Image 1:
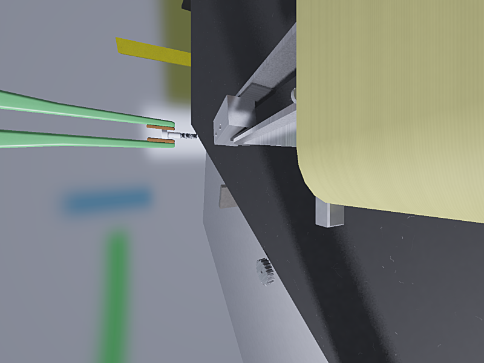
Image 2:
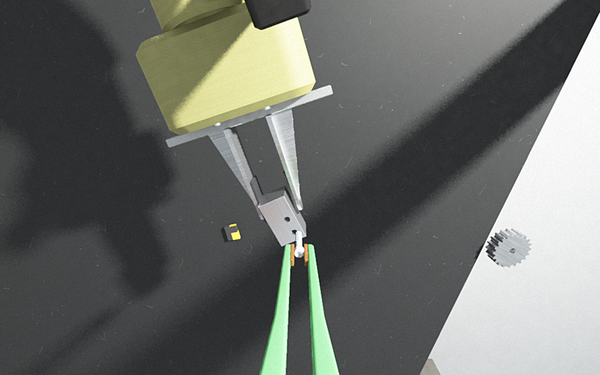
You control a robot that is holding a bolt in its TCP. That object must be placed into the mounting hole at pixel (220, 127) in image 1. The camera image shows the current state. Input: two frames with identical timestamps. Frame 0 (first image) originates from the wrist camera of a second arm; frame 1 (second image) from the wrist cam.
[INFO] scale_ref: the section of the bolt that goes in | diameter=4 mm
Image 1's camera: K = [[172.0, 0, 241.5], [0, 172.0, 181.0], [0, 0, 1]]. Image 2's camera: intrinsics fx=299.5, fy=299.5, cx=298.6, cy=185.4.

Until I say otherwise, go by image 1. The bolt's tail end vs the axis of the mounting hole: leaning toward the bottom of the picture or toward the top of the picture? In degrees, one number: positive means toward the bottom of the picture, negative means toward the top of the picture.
+1

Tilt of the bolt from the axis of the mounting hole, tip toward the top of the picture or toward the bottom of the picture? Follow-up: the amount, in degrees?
1° up

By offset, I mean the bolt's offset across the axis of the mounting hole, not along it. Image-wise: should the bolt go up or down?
Up

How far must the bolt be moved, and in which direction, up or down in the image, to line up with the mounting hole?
8.1 mm up

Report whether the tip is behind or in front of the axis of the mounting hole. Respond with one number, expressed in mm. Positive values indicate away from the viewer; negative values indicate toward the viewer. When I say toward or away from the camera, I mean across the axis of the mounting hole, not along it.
+2.7

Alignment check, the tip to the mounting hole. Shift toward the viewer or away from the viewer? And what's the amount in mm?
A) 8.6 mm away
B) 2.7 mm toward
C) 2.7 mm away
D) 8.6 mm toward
B
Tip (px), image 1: [197, 136]
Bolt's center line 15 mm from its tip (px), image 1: [174, 135]
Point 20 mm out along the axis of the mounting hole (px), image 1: [191, 124]
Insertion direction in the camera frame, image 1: [0.92, -0.01, 0.39]
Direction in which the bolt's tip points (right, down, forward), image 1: [0.92, -0.03, 0.39]
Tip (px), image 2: [298, 233]
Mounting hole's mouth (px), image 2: [287, 219]
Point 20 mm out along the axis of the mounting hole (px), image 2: [286, 233]
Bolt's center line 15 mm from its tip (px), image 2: [298, 246]
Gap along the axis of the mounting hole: 15.6 mm
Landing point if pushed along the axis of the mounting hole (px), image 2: [298, 222]
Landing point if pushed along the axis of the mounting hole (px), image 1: [218, 138]
